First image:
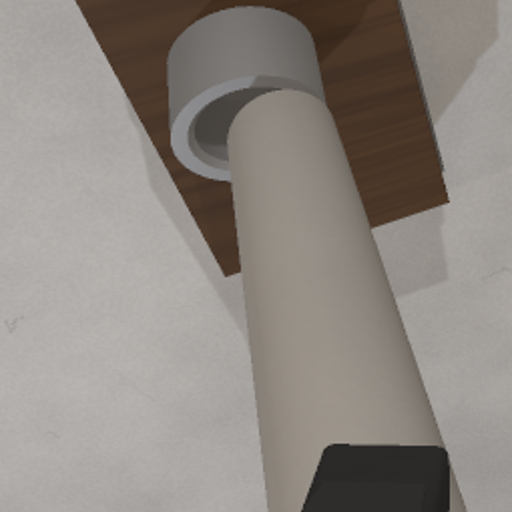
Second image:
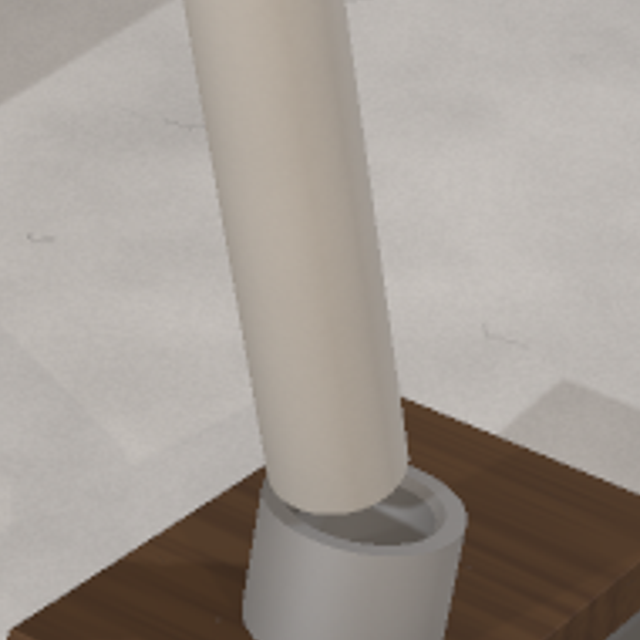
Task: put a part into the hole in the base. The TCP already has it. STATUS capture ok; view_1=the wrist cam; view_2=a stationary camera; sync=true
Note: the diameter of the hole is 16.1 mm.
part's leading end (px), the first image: (282, 138)
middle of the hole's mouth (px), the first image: (251, 130)
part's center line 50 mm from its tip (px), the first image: (327, 338)
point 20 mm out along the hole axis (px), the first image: (265, 237)
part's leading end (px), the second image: (337, 464)
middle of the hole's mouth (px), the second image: (364, 503)
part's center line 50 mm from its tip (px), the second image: (281, 107)
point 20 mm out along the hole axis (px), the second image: (394, 341)
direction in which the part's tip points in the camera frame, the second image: [0.15, 0.73, 0.66]
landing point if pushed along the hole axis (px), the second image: (333, 488)
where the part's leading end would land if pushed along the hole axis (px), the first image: (280, 123)
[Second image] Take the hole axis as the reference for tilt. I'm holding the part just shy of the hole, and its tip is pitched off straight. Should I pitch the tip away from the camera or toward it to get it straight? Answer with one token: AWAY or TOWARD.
TOWARD
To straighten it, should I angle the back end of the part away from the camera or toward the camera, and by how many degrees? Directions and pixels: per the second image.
Away from the camera, 17 degrees
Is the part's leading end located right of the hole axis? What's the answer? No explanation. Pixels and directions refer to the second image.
no
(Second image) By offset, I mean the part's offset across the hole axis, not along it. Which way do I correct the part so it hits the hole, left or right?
right
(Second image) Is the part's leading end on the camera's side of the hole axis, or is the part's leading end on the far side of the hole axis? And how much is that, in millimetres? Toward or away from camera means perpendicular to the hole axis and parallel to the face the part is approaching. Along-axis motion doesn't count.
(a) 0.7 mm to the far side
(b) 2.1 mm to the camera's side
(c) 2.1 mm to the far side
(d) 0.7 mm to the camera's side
c
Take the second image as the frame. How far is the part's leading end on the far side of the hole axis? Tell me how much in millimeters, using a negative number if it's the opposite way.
2.1
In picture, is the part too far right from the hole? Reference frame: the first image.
Yes
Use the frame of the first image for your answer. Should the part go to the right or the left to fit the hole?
It should go to the left.
